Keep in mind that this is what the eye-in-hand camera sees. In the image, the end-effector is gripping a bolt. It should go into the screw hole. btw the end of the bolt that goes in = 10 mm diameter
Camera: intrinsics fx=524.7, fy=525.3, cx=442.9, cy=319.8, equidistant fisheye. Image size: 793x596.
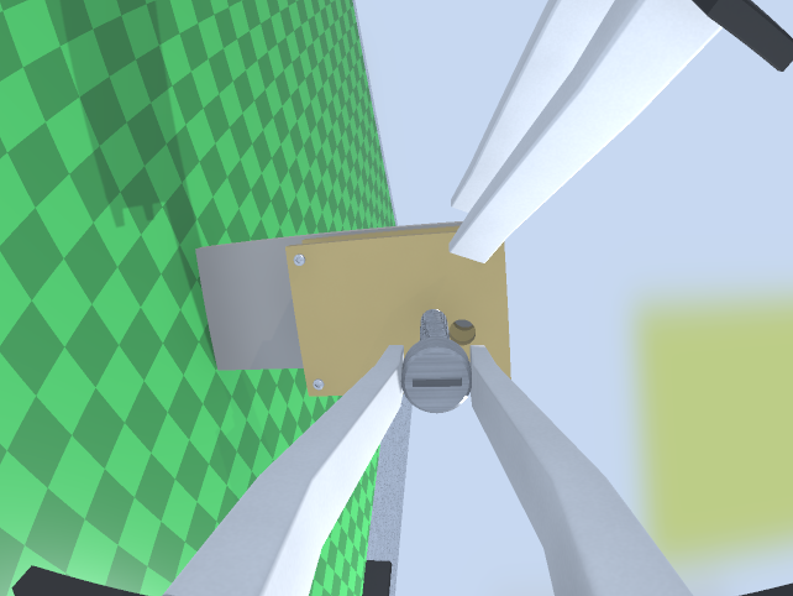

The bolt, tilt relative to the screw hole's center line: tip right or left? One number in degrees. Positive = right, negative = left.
-6.4
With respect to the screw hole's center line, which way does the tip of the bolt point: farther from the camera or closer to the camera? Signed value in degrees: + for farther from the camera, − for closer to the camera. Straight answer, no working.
2.2
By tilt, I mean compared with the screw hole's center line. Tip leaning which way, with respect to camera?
Away from the camera.
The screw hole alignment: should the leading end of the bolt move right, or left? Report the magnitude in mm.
11.3 mm right
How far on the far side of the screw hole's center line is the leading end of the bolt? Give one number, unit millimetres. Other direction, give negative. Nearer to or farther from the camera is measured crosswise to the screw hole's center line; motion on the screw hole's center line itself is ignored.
-2.6
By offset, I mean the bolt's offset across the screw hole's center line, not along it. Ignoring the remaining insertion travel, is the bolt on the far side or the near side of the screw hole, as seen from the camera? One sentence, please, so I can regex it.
It is on the near side.
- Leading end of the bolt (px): [433, 321]
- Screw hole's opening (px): [462, 332]
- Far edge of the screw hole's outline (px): [458, 344]
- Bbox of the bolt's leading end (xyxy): [420, 309, 446, 333]
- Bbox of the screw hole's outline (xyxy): [448, 319, 475, 345]
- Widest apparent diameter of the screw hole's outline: 27 px
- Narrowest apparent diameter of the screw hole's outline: 26 px
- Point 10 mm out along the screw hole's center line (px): [460, 340]
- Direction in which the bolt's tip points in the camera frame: [-0.03, -0.27, 0.96]
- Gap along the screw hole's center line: 4.1 mm
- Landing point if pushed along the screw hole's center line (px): [434, 318]
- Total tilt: 6.8 degrees
